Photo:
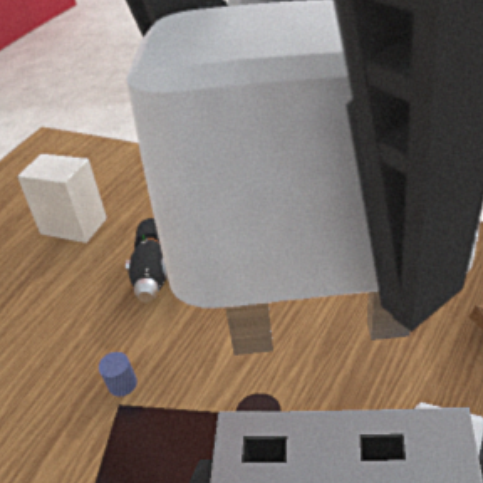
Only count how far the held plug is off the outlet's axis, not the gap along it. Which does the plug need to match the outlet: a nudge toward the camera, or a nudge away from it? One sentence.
It needs a nudge toward the camera.
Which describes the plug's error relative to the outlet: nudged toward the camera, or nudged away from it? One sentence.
It's nudged away from the camera.
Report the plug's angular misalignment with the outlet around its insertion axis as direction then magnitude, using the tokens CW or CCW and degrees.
CCW 7
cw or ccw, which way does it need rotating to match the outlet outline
cw
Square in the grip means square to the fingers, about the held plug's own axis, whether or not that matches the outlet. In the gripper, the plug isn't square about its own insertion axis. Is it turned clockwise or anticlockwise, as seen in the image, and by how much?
clockwise, 32°
